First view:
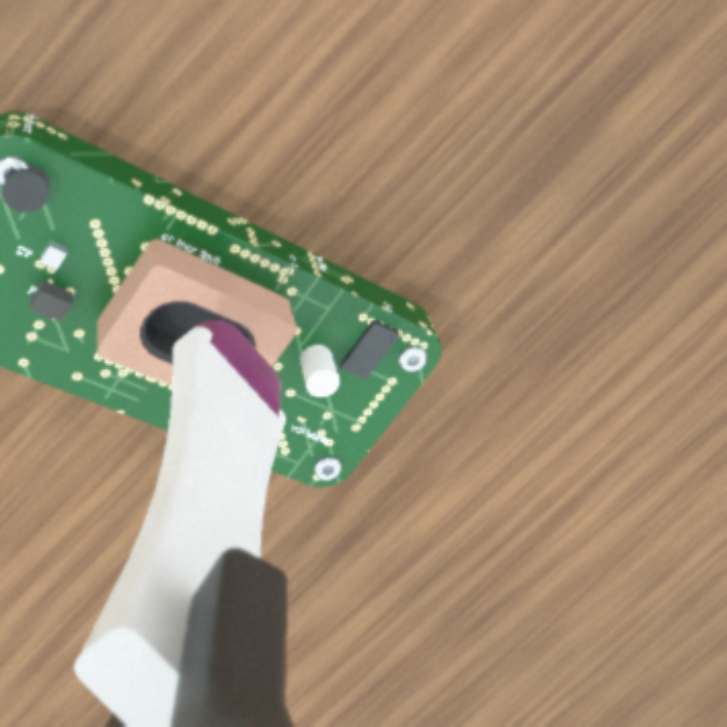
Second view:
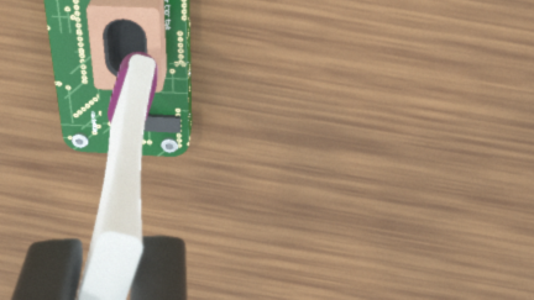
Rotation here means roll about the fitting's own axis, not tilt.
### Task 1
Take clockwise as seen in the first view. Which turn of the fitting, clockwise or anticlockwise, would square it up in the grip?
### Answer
anticlockwise
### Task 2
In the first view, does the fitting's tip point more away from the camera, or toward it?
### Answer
away
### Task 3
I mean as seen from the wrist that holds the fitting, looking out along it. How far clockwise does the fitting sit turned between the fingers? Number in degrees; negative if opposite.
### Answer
17.8
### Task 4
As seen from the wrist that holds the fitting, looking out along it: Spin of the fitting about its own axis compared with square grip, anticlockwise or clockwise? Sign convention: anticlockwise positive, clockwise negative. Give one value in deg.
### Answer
-17.8
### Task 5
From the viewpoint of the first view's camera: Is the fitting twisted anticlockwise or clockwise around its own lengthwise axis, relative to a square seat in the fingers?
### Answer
clockwise
